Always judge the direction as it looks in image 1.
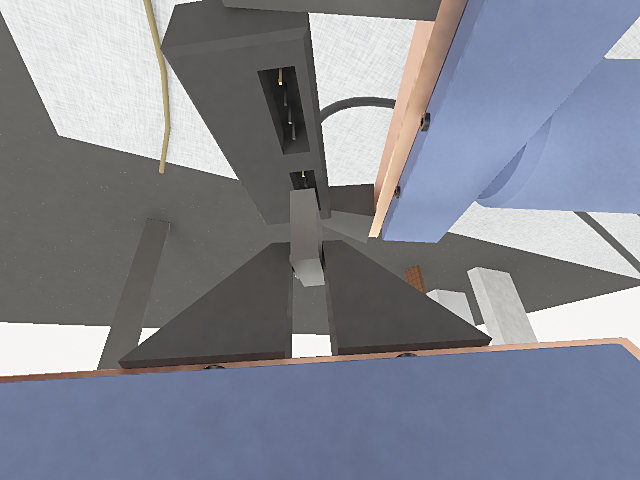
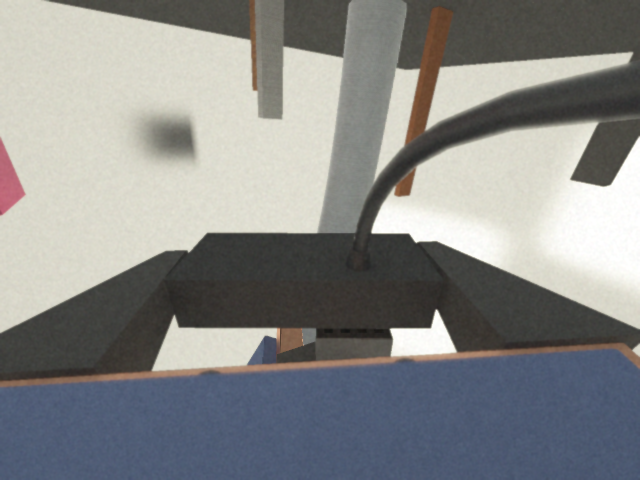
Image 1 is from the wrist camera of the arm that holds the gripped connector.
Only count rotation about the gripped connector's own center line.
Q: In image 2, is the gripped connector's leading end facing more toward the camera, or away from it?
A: Toward
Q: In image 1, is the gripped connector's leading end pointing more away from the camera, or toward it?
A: Away
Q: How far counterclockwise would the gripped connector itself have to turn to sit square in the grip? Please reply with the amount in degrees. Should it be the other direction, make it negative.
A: -7
